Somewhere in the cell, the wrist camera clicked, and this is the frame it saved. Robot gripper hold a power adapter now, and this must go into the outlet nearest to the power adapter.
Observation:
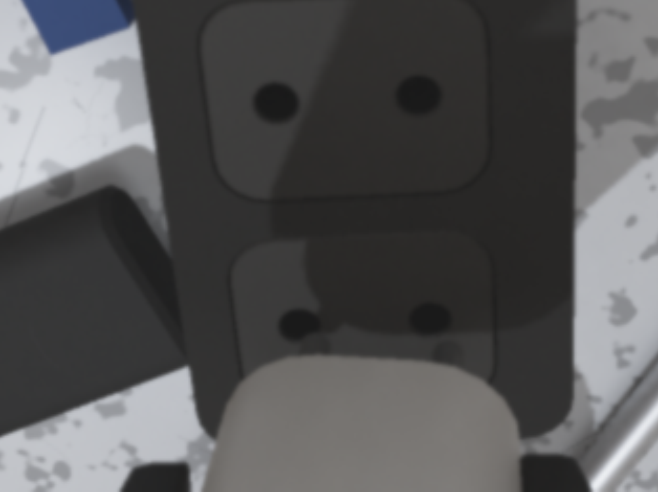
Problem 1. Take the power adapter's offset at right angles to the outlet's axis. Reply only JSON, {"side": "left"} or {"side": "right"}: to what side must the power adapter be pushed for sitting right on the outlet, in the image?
{"side": "left"}
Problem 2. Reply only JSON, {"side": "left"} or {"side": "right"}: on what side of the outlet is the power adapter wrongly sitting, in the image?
{"side": "right"}
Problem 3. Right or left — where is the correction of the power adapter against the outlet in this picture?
Left
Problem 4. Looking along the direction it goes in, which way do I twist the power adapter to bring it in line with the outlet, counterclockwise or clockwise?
Twist it 4° counterclockwise.
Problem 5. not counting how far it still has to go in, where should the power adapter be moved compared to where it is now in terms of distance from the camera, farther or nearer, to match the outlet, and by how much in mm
nearer, 1.4 mm
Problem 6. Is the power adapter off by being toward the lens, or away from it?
Away from the lens, 1.4 mm.
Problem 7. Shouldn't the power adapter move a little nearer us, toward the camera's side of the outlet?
Yes
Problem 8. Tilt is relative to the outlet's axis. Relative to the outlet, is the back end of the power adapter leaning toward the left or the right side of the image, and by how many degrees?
Toward the left side, 4 degrees
